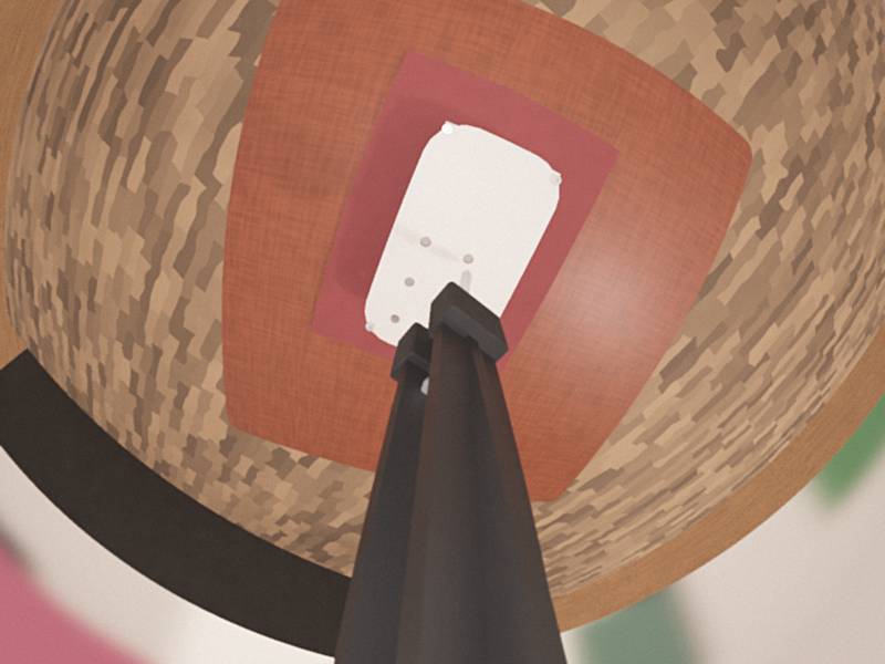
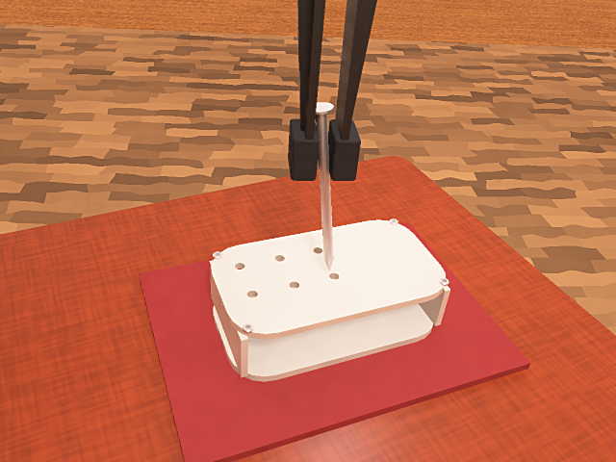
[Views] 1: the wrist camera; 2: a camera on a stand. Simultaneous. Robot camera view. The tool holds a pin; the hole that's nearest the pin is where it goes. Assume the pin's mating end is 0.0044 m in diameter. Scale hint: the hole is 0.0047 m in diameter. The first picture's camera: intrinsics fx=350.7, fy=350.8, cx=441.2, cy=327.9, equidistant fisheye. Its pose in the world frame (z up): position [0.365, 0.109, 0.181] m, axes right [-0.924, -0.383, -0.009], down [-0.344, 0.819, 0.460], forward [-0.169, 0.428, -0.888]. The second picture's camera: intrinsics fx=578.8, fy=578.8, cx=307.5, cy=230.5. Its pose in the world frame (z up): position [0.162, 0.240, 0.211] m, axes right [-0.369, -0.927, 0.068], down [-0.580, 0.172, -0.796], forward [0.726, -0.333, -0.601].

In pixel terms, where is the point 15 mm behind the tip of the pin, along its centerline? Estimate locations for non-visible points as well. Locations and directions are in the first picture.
x=465, y=283
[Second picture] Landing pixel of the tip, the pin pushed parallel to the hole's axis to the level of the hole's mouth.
x=328, y=279
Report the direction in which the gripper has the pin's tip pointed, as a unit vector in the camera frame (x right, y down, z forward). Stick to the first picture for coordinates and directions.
[0.14, -0.50, 0.85]
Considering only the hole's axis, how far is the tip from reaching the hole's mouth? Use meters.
0.0052 m
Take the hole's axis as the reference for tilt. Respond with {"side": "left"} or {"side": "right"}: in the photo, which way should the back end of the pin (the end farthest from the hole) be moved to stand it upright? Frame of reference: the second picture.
{"side": "right"}
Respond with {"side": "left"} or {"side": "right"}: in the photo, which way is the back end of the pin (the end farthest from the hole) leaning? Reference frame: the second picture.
{"side": "left"}
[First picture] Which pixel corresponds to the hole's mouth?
x=468, y=258
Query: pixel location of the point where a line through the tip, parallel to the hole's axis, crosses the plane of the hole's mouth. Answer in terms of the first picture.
x=467, y=266
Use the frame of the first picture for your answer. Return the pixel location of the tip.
x=467, y=270
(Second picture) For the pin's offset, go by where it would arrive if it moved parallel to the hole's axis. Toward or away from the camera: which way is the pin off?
Toward the camera
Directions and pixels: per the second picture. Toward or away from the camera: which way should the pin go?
Away from the camera
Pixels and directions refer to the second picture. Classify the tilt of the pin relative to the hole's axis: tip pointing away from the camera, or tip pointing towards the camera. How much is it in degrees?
Towards, 2 degrees
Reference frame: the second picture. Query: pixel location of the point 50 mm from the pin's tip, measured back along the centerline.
x=324, y=173
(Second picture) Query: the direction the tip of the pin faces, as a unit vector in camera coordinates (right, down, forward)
[0.06, 0.83, 0.56]
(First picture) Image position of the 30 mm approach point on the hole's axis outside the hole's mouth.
x=473, y=282
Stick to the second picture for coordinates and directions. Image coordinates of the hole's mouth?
x=334, y=276
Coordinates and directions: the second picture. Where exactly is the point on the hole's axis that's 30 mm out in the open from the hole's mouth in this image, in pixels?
x=340, y=224
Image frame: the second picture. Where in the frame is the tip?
x=329, y=270
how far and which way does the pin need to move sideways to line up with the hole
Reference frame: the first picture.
1.2 mm right
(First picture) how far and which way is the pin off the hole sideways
1.2 mm left
